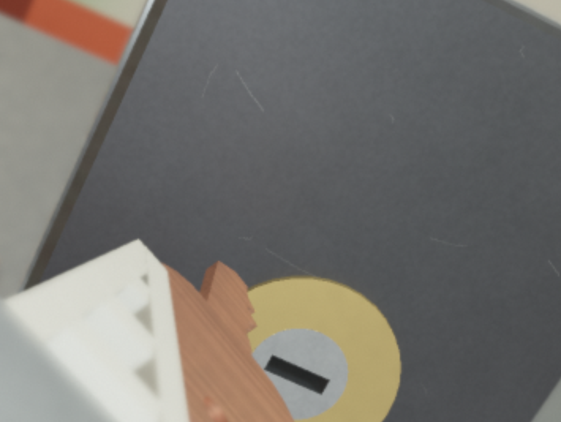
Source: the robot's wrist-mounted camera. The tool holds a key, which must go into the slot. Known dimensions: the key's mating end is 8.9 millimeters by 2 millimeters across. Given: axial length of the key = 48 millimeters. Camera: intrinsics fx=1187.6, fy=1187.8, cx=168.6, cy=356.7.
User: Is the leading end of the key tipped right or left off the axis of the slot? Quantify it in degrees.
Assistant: right, 5.6°

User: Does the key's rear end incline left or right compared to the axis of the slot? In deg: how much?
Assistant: left, 5.6°

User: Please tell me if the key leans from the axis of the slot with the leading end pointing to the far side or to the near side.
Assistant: far side

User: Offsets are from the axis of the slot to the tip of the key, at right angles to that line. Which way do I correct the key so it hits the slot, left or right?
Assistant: right

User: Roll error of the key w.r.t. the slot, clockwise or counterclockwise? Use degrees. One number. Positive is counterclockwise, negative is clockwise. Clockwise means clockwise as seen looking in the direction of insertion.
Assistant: -25.2

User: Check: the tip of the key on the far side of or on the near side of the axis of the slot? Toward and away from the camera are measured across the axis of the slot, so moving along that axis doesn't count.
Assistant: near side

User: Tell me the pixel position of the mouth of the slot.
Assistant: (296, 374)

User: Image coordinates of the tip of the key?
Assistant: (235, 283)

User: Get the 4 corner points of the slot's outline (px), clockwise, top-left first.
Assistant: (272, 354), (330, 379), (321, 394), (263, 369)

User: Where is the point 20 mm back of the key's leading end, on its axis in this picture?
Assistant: (223, 338)

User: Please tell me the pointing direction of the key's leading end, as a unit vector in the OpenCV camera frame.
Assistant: [0.12, -0.38, 0.92]

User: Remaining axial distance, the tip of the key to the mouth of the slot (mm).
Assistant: 8.3 mm

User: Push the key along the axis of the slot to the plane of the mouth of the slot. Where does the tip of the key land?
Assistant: (233, 261)

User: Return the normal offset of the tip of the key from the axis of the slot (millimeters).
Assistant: 20.1 mm
